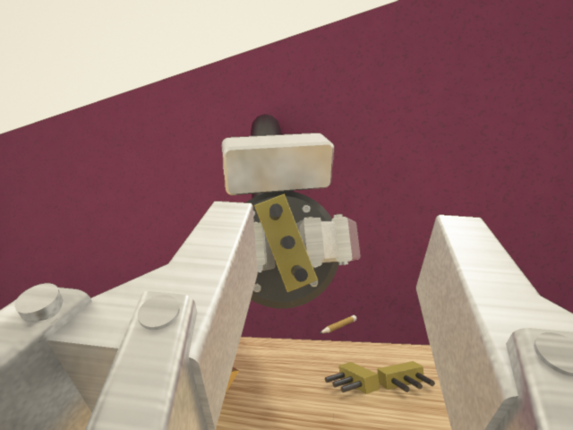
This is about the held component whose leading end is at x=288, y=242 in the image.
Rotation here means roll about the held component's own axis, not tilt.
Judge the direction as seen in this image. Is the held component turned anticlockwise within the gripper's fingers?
Yes
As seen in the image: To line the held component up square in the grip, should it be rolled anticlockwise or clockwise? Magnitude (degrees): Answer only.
16° clockwise
